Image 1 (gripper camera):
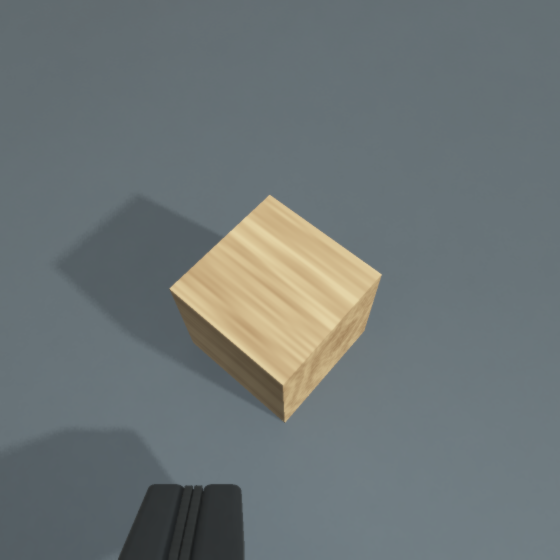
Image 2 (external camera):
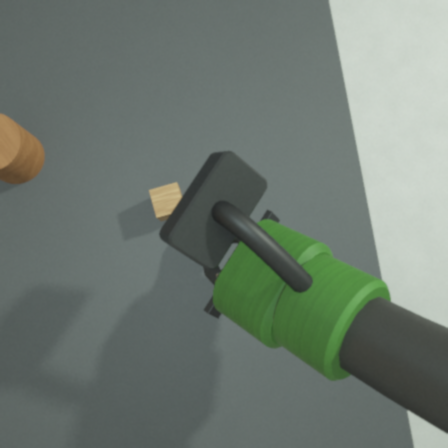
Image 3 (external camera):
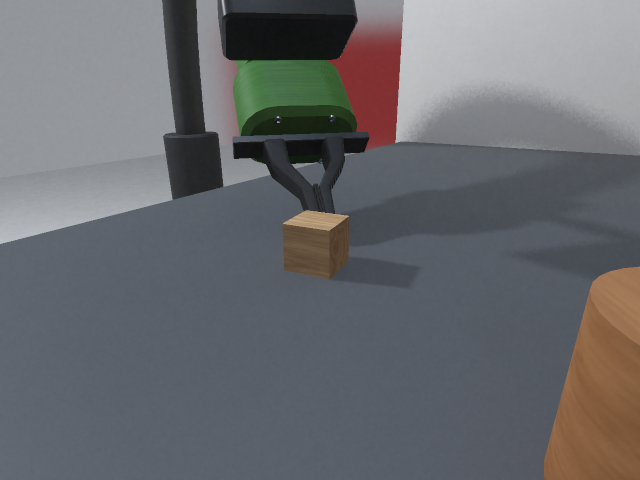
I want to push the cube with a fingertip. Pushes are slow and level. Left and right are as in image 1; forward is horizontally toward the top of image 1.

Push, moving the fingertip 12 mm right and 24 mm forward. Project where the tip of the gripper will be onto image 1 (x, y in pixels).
(273, 366)

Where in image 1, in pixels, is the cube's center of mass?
(277, 312)

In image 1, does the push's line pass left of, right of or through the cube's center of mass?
Right of it

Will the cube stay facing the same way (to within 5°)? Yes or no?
No

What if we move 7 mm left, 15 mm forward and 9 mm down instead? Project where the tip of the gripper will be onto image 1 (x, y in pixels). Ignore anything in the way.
(171, 429)

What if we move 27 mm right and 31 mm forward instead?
(361, 326)

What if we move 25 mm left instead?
(35, 516)
